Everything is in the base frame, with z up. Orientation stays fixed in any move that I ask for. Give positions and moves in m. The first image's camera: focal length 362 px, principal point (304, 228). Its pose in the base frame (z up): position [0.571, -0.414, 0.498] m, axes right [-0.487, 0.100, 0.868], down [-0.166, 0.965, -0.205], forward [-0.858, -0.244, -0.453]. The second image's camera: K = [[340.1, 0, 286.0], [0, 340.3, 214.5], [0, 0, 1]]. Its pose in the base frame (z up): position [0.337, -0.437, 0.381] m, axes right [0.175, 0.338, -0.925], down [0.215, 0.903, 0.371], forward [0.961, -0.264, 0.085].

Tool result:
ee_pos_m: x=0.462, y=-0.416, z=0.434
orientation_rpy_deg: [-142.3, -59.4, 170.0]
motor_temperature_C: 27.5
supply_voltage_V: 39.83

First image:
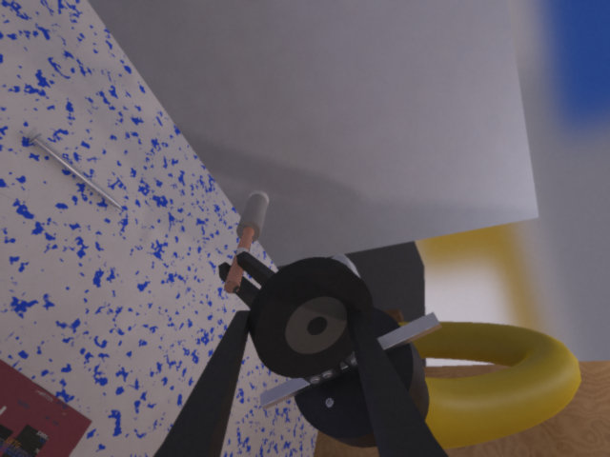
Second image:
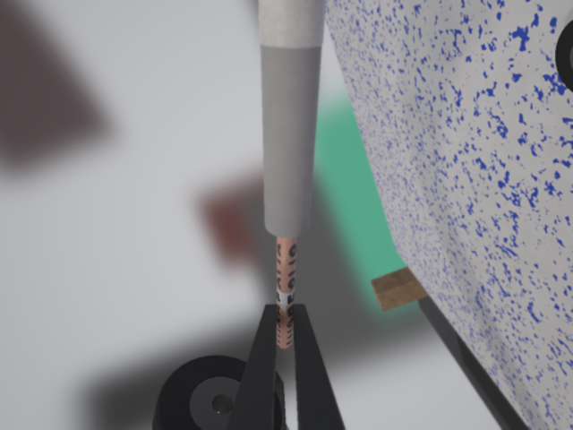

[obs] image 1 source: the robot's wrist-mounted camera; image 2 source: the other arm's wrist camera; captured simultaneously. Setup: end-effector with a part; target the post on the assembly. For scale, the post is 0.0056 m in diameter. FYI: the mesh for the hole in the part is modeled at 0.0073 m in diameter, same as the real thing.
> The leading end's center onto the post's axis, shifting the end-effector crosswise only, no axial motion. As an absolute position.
x=0.478, y=-0.422, z=0.412

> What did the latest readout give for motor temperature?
27.5 C
